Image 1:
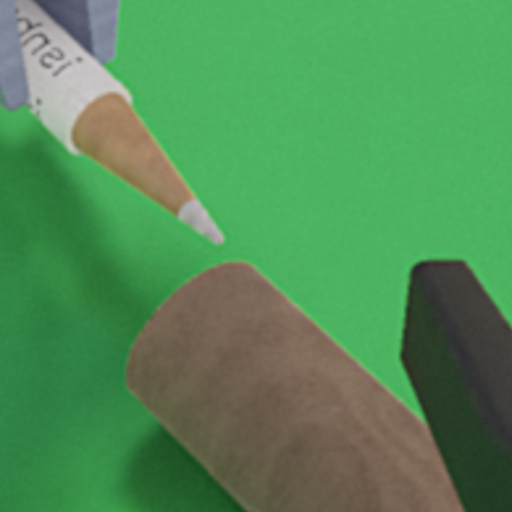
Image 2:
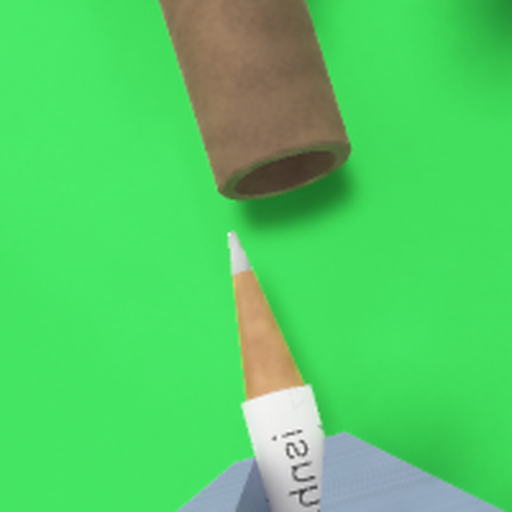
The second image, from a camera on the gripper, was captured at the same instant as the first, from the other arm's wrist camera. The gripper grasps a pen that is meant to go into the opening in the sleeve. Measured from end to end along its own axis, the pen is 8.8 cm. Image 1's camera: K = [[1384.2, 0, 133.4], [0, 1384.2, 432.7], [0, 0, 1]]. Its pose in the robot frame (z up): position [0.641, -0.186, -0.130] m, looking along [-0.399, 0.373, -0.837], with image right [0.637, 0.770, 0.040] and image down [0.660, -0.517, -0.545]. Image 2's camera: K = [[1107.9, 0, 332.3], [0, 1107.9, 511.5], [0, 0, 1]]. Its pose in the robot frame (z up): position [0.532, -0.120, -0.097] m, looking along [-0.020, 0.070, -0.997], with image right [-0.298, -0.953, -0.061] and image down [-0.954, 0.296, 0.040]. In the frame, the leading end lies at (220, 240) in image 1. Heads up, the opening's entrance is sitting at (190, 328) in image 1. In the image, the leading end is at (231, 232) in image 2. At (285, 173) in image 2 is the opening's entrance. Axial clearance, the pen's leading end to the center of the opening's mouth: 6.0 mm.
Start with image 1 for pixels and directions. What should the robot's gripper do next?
Shift the pen 9 mm toward the bottom of the picture and 3 mm to the near side. Then slide it straight in.
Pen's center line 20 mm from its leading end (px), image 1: (114, 136)
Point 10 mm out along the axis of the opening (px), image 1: (133, 273)
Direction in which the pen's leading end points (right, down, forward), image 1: [0.61, 0.68, -0.41]
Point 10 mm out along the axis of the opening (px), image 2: (307, 243)
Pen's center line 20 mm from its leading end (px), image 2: (270, 374)
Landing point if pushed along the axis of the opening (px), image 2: (218, 190)
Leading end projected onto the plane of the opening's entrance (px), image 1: (255, 273)

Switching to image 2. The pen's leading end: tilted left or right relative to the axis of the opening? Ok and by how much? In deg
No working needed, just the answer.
2° right

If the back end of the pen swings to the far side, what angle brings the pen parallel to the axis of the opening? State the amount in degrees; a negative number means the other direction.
0
